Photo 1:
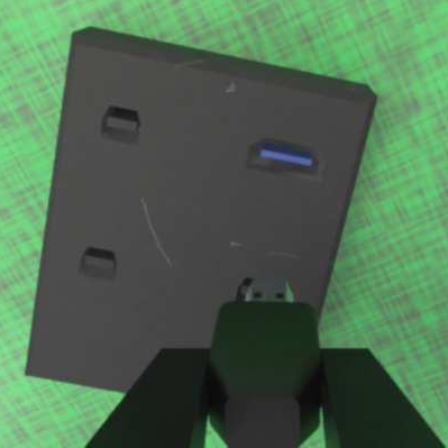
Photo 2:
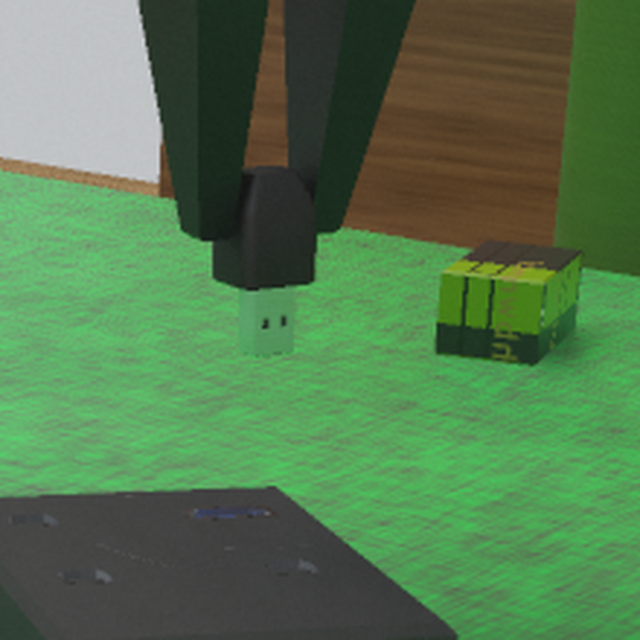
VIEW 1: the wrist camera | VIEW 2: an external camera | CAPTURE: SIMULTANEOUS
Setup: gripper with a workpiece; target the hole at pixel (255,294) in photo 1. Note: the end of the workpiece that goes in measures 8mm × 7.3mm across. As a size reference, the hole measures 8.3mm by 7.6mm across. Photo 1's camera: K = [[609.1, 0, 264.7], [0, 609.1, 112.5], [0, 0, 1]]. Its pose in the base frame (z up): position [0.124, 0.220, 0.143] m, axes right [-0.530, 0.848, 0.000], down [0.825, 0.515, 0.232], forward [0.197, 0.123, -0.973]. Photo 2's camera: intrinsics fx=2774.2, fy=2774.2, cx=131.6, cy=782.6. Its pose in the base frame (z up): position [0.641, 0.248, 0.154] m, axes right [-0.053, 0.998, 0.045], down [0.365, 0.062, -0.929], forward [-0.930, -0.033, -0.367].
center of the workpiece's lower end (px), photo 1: [269, 298]
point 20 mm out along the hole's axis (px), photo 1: [253, 346]
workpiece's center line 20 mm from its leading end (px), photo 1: [265, 370]
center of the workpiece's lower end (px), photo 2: [262, 351]
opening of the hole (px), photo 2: [291, 566]
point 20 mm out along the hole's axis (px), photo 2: [298, 452]
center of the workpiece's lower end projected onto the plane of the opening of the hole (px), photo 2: [251, 535]
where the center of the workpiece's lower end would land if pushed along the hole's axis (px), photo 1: [268, 220]

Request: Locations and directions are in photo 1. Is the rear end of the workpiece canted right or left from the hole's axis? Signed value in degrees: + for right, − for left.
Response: -2.1

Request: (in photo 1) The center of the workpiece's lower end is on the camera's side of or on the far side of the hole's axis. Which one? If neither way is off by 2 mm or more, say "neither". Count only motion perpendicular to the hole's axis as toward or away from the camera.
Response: camera's side

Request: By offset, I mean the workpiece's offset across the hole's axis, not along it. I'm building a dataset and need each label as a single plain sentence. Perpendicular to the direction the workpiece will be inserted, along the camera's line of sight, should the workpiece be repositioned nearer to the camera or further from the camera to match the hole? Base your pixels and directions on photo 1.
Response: It should be repositioned further from the camera.

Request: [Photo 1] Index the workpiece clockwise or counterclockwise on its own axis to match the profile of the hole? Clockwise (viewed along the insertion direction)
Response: clockwise

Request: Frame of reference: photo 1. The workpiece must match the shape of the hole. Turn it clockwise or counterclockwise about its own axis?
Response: clockwise

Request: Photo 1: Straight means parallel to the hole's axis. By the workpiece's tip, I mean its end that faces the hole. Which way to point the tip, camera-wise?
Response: Toward the camera.

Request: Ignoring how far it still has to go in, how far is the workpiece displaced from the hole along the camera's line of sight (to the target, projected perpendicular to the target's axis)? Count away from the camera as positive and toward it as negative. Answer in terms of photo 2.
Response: +17 mm

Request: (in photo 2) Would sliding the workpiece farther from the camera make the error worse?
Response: Yes
